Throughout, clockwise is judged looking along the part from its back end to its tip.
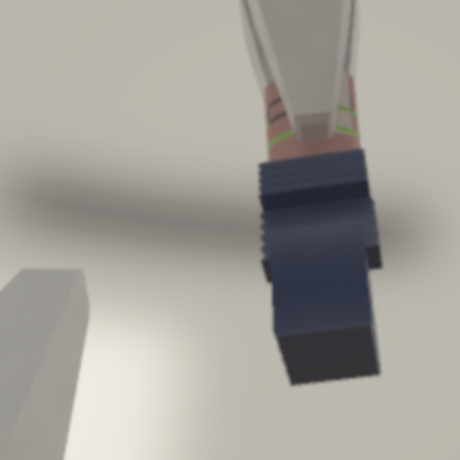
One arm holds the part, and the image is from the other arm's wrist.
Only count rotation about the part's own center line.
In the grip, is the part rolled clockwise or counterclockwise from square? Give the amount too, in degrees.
5° clockwise
